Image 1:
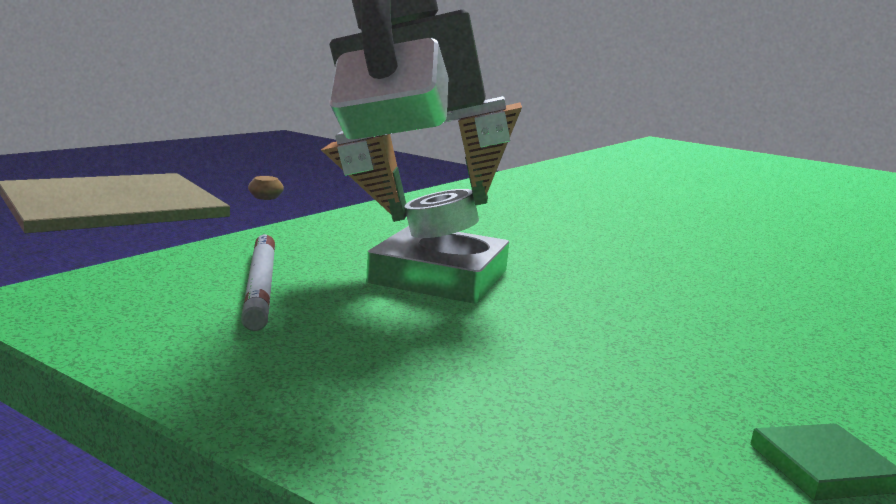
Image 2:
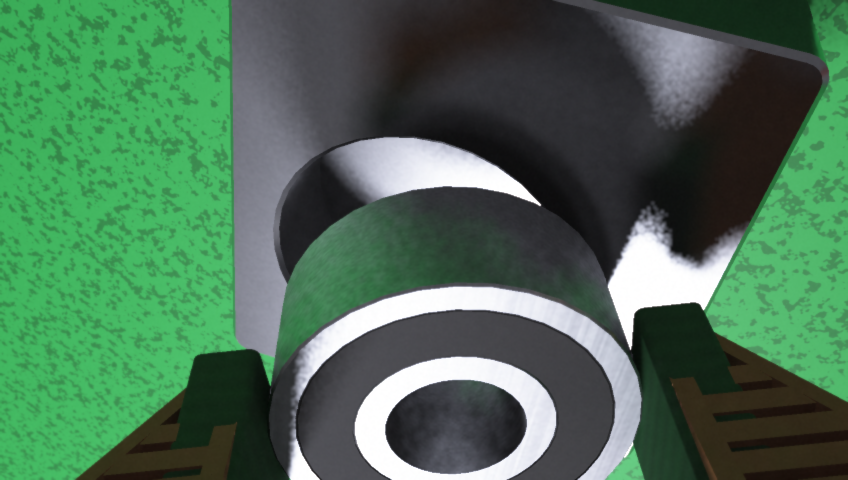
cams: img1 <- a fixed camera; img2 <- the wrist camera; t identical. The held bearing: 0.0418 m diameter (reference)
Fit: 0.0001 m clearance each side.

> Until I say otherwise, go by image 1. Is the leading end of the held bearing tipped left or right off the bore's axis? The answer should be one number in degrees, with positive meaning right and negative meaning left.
+17
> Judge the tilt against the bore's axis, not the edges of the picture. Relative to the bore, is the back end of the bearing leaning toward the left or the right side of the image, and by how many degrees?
Toward the left side, 17 degrees
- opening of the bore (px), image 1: [454, 243]
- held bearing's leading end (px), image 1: [444, 226]
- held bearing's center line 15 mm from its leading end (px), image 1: [439, 202]
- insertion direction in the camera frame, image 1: [-0.08, 0.95, 0.29]
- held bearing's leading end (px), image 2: [445, 322]
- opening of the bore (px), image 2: [418, 270]
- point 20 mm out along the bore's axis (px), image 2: [375, 374]
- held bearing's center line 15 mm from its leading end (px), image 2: [454, 411]
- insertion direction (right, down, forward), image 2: [0.25, -0.60, 0.76]
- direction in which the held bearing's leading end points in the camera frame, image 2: [-0.04, -0.59, 0.80]
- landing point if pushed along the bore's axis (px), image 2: [462, 274]
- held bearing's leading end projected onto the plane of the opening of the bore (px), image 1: [443, 242]
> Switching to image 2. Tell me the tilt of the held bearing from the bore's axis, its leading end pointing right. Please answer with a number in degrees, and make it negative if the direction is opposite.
-16
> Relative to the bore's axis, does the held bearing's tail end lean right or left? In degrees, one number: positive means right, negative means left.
+16
